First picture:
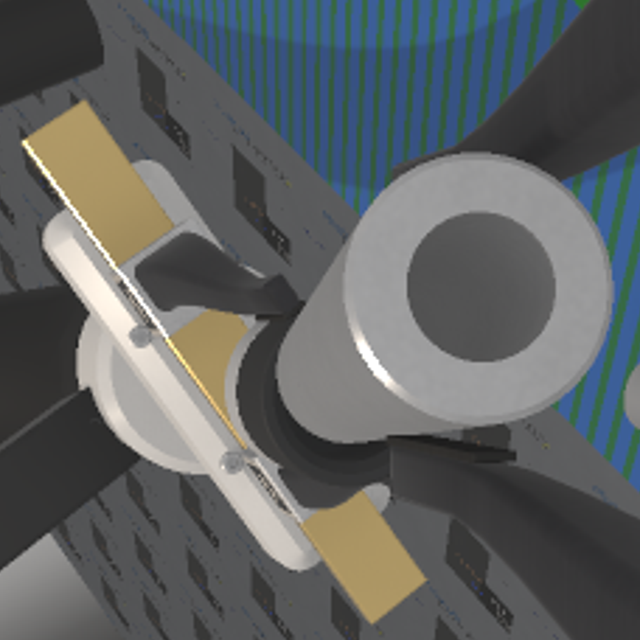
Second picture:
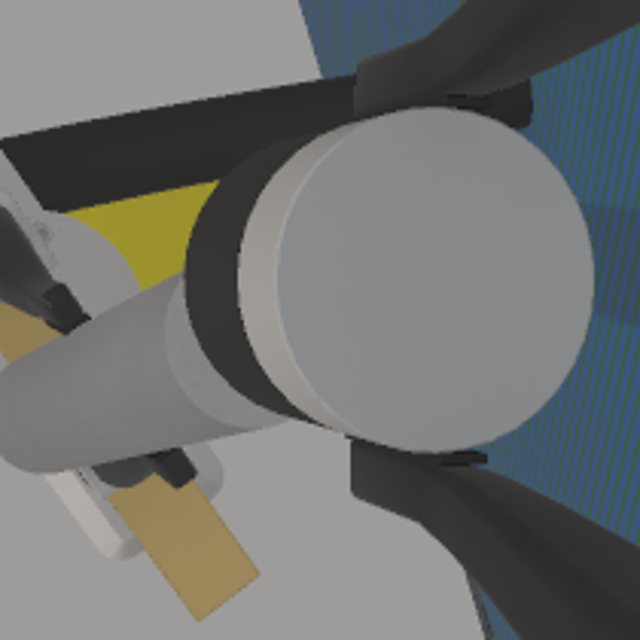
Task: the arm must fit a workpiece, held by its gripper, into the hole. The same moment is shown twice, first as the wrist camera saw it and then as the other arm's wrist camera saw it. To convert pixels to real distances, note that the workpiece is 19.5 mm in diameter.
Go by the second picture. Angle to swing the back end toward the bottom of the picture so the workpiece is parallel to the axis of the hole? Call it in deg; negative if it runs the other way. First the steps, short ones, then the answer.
Tip at x=252, y=336
50 mm back along its center line: x=125, y=383
If it were straight, that would be at x=153, y=322
The difference has a component of 62.7 px toward the bottom of the picture
At about 7.43 px/mm, that's 62.7 / 7.43 = 8.4 mm
Its back end leans asin(8.4 / 50) = 10° that way, so its tip points toward the top of the picture
Answer: -10
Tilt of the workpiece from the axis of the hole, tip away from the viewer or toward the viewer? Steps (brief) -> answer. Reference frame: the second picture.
Tip at x=252, y=336
50 mm back along its center line: x=125, y=383
If it were straight, that would be at x=153, y=322
The difference has a component of 24.8 px toward the viewer
At about 7.35 px/mm, that's 24.8 / 7.35 = 3.4 mm
Its back end leans asin(3.4 / 50) = 4° that way, so its tip points away from the viewer
Answer: away
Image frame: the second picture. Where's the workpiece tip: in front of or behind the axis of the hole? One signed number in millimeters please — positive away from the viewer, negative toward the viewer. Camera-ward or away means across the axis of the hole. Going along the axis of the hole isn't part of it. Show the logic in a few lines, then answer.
The second picture: tip at x=252, y=336, hole at x=321, y=278
The first picture: tip at x=348, y=370, hole at x=351, y=395
Let g be the gap along the axis, d the offset away from the second picture's camera, and s the offset downward in the second picture
s ≈ 6.4 mm
In the second picture it looks 7.2 mm out along the axis: 0.31 g - 0.95 d + 0.06 s = 7.2
In the first picture it looks -0.9 mm out along the axis: 0.26 g + 0.63 d - 0.73 s = -0.9
Solving: g = 17.8 mm, d = -1.4 mm
Answer: -1.4
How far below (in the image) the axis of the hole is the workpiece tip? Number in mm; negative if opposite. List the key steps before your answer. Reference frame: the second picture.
Tip at x=252, y=336, hole at x=321, y=278
Gap along the axis ≈ 18.0 mm
Pushed straight in, it lands at x=303, y=344
Its miss has a component of 66.6 px toward the bottom of the picture
Scale that way ≈ 10.41 px/mm
Offset = 66.6 / 10.41 = 6.4 mm
Answer: +6.4
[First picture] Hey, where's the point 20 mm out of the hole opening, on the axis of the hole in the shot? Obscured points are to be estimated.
x=389, y=401
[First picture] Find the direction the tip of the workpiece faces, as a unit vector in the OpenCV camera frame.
[-0.15, 0.08, 0.99]
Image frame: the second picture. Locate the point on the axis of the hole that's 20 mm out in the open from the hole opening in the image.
x=264, y=277
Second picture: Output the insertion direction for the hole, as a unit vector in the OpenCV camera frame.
[0.34, 0.02, -0.94]
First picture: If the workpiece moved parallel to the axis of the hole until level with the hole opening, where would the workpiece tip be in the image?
x=317, y=367
